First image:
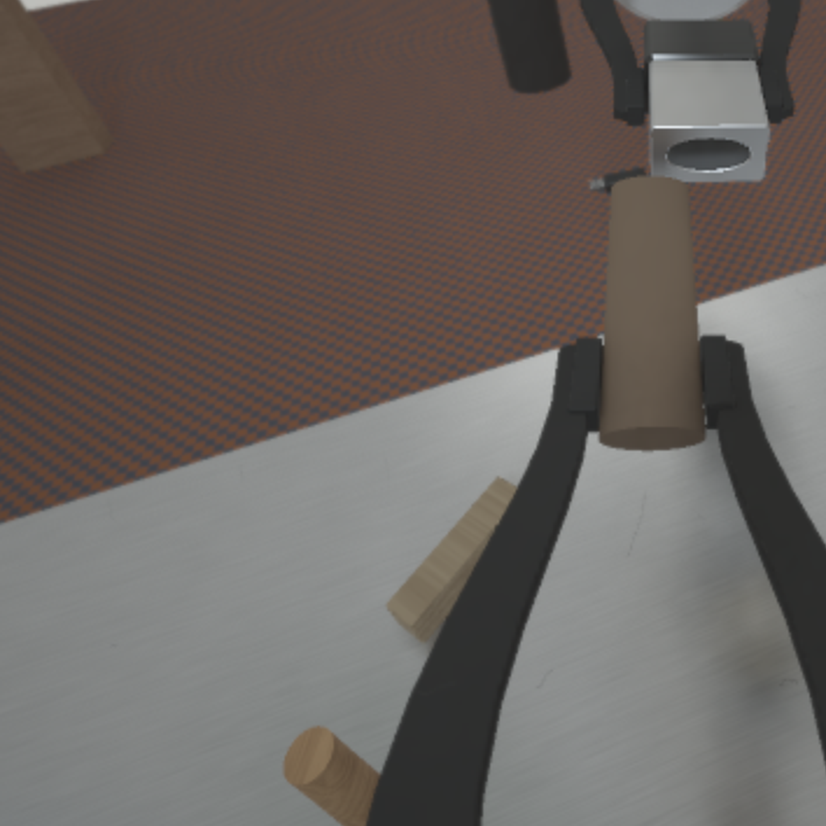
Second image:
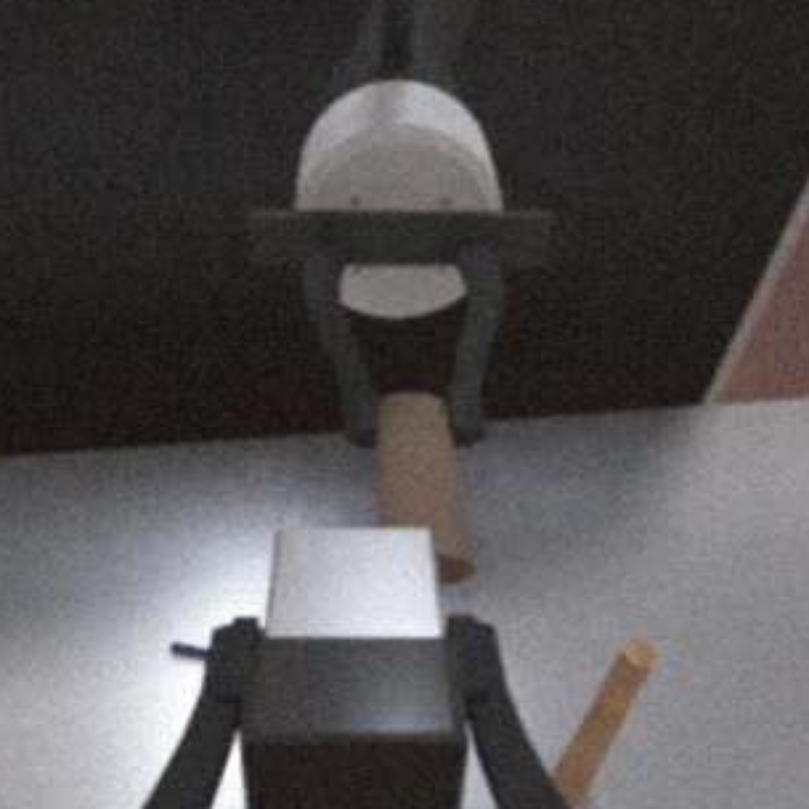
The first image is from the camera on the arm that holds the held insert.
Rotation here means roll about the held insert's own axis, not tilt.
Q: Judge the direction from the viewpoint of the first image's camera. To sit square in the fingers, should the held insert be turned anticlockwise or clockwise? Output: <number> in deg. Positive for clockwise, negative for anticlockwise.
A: 0
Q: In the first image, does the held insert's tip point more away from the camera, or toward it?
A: Away
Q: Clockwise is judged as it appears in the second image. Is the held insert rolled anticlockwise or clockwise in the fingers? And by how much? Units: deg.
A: 0 deg
